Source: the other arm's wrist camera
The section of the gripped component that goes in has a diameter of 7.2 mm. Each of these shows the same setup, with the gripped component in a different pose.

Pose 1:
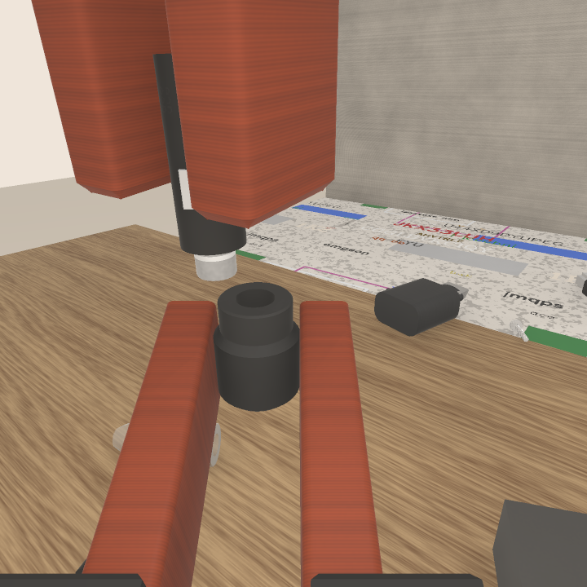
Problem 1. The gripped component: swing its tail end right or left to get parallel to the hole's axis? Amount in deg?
Right, 1°
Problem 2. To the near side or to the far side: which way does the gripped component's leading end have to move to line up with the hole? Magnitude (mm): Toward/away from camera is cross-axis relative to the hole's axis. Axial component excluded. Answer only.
Far side, 8.4 mm

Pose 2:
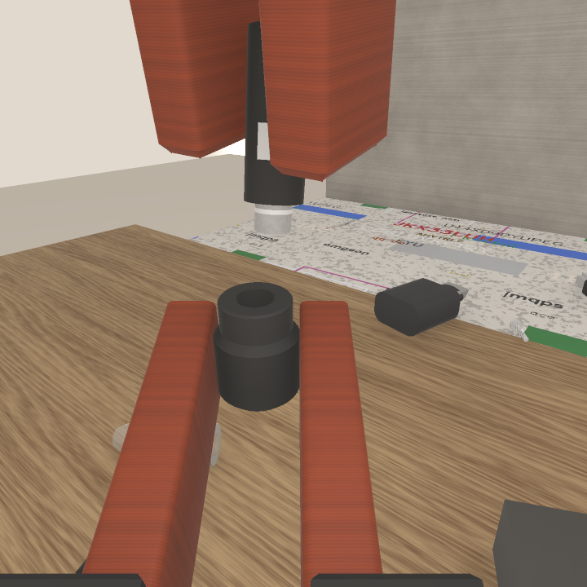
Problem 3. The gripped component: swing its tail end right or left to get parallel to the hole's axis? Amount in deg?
Left, 4°
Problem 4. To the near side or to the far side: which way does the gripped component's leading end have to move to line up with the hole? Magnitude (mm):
Near side, 0.7 mm

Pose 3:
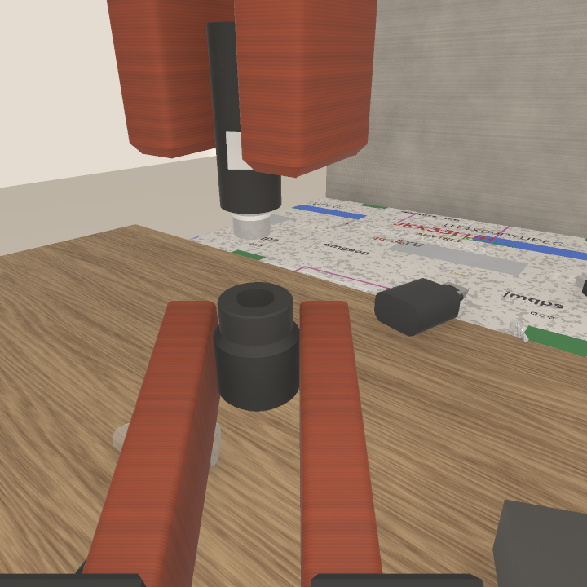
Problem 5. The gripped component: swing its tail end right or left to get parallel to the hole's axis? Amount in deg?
0°
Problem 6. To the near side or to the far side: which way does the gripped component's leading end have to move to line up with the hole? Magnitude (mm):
0.0 mm

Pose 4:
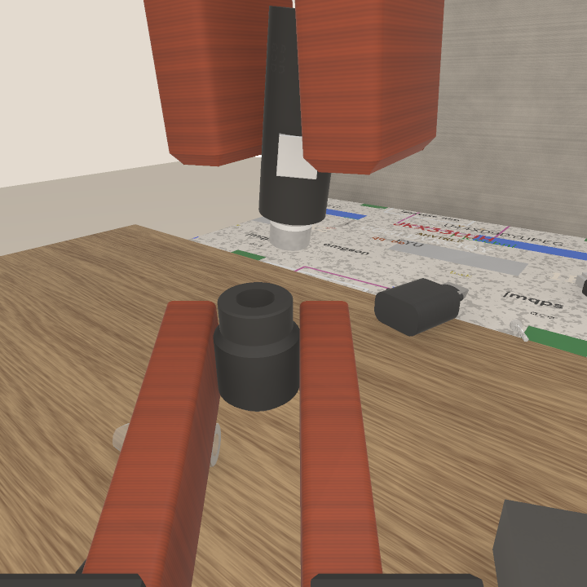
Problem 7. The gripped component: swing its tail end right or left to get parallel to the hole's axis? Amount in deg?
Left, 5°
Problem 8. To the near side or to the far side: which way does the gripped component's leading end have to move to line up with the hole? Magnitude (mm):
Far side, 8.6 mm

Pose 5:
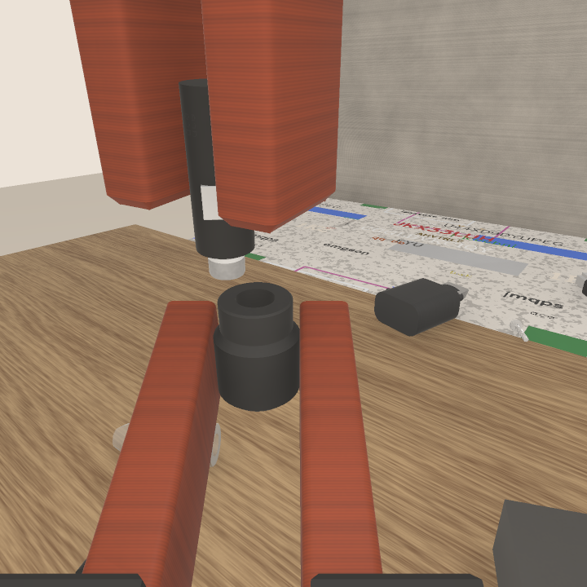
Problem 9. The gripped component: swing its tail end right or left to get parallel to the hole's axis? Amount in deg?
0°
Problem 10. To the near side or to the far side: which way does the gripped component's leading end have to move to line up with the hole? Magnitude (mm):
Near side, 1.0 mm

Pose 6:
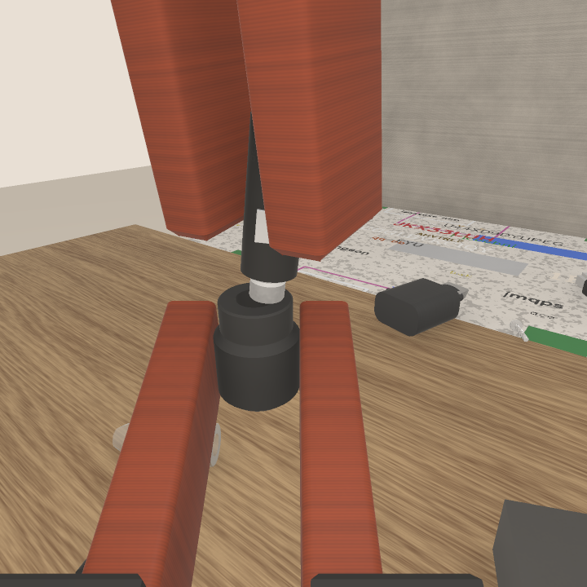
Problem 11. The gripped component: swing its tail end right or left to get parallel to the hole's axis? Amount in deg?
Left, 6°
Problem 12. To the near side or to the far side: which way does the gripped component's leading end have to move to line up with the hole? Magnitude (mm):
Far side, 0.4 mm

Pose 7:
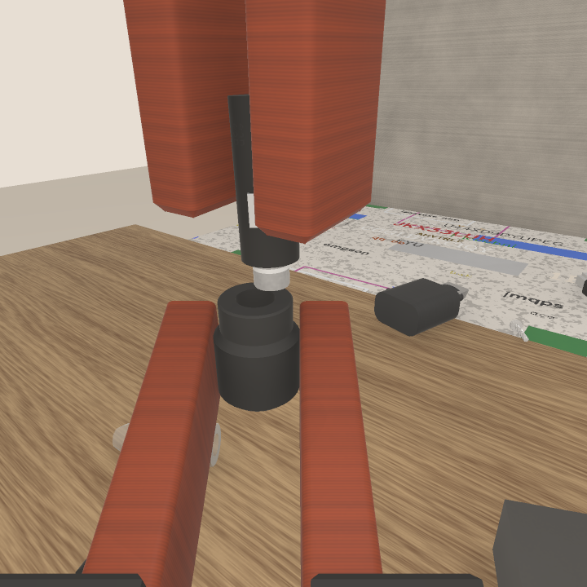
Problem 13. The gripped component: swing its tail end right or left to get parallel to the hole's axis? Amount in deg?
Right, 2°
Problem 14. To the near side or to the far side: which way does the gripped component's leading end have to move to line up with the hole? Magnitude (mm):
Far side, 1.5 mm

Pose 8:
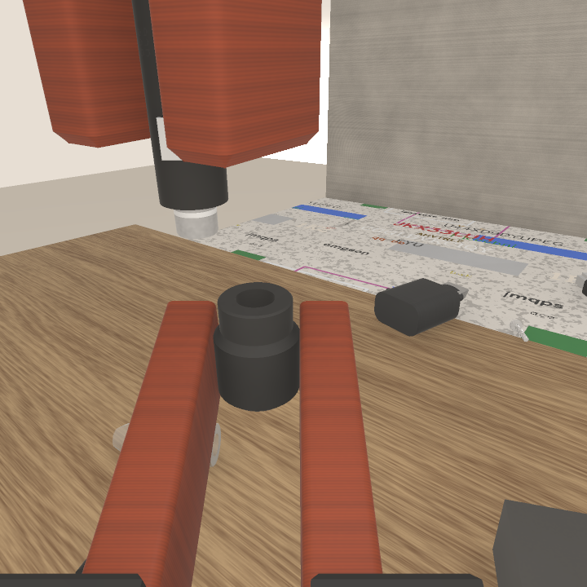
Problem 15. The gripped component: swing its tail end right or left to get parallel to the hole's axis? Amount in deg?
0°
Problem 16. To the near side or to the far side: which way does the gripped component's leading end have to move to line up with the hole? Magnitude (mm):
Far side, 6.5 mm
